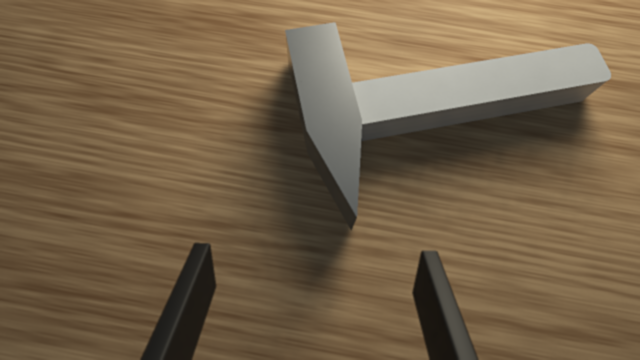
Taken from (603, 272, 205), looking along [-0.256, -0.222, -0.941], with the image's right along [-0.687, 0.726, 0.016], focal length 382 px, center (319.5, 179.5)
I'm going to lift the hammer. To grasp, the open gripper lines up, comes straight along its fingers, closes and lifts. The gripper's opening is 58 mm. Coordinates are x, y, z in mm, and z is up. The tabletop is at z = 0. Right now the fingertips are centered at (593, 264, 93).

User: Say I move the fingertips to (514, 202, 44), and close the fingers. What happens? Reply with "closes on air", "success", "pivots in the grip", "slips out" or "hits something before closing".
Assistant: closes on air

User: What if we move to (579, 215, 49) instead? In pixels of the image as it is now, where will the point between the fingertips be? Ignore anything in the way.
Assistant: (256, 178)

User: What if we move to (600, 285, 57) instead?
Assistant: (345, 338)

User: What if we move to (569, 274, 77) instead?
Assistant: (387, 242)

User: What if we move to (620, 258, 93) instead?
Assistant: (230, 327)
